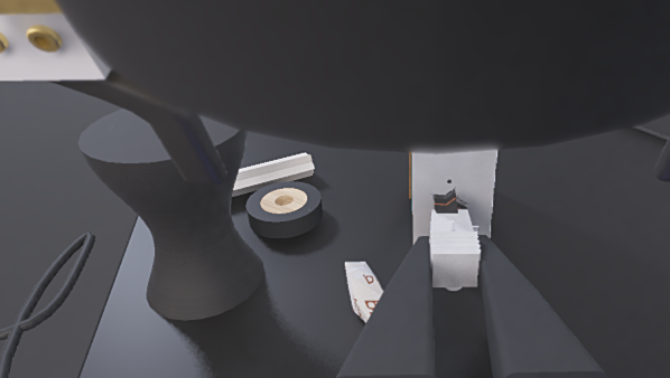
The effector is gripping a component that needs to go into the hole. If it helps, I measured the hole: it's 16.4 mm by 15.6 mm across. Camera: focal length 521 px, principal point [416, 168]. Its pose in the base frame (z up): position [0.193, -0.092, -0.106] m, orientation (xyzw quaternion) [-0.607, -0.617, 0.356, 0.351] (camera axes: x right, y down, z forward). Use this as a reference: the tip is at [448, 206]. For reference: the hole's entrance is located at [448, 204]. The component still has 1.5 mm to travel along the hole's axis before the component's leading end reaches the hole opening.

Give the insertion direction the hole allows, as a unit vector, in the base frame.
[-1.00, -0.02, 0.00]
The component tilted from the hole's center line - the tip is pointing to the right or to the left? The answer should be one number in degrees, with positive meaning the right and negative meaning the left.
-0.1
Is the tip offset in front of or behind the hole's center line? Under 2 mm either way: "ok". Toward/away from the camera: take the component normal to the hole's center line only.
ok
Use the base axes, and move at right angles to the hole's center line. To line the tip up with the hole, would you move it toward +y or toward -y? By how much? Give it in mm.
+y, 0.1 mm
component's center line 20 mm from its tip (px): [451, 233]
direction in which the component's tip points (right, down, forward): [-0.01, -0.50, 0.87]
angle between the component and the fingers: 0.4 deg
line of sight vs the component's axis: 34.3 deg
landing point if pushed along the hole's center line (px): [448, 204]
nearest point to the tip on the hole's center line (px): [448, 206]
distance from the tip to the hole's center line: 0.1 mm
